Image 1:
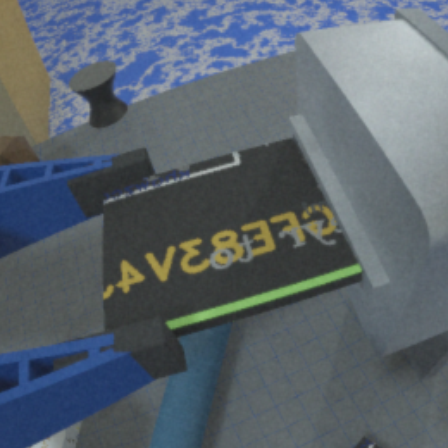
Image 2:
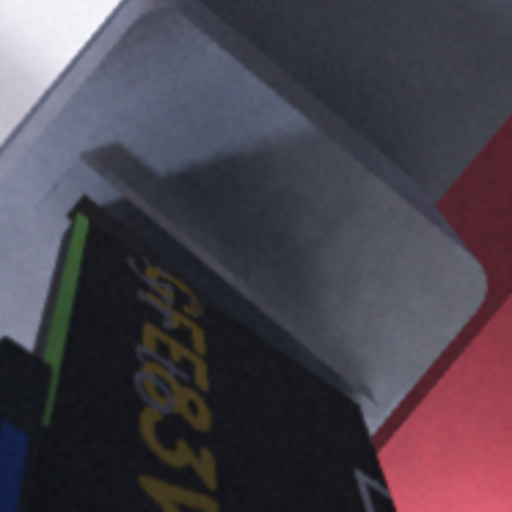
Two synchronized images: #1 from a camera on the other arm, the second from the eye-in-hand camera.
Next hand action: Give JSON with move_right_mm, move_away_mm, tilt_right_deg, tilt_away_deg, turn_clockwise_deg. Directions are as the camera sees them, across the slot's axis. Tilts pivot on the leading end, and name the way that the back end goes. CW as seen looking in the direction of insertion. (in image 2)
{"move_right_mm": -0.8, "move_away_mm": -1.0, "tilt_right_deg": 0, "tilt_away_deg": 0, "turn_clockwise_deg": 6}
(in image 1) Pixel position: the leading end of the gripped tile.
(322, 199)
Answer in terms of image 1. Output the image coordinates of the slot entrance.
(323, 201)
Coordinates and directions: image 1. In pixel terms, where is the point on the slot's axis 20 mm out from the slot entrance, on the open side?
(267, 217)
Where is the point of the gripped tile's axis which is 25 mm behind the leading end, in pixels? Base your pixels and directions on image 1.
(251, 219)
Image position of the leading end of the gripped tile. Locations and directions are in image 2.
(210, 319)
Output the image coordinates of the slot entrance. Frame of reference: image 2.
(206, 314)
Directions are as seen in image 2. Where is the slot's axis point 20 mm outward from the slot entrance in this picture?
(212, 379)
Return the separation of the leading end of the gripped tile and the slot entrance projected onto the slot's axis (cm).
0.02
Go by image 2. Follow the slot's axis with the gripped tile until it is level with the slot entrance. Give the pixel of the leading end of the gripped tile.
(210, 318)
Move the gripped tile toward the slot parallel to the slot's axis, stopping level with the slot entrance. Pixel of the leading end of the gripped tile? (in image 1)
(322, 199)
